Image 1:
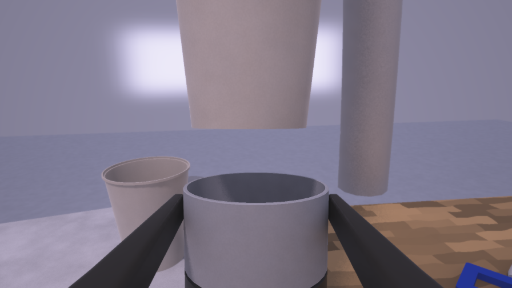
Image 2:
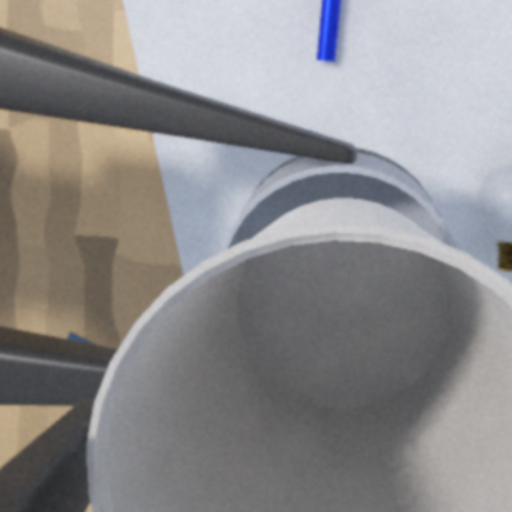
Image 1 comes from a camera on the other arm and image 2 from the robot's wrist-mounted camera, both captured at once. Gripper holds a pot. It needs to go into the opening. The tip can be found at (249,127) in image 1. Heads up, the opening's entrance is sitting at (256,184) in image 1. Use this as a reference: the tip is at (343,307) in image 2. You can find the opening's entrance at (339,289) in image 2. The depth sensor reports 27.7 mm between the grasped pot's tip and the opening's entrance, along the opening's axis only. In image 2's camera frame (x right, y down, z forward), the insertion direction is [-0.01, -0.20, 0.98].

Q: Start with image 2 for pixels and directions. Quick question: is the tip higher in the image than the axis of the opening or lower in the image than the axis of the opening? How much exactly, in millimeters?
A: Higher, 3.1 mm
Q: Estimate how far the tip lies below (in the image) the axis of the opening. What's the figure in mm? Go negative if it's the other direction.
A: -3.1
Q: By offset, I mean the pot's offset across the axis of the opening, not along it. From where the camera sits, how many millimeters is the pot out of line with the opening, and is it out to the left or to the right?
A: 1.2 mm, to the right
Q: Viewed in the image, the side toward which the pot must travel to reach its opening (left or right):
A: Left
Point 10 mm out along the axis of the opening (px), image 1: (256,164)
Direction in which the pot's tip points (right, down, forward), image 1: [0.00, 1.00, 0.08]
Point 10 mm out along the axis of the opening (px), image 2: (339,299)
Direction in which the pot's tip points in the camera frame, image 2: [-0.01, -0.20, 0.98]
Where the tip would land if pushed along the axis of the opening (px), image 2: (343,279)
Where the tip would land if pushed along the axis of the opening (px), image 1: (249,184)
